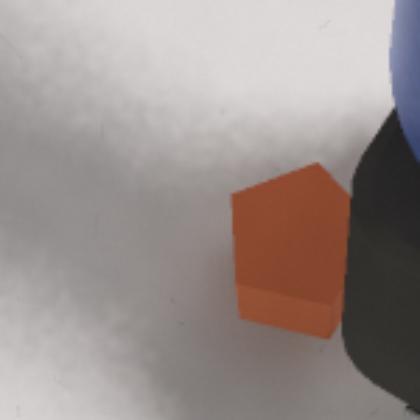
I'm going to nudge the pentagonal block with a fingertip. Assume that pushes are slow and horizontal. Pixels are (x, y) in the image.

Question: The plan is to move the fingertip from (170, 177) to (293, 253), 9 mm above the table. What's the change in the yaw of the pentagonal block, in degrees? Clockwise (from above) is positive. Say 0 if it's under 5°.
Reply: 0
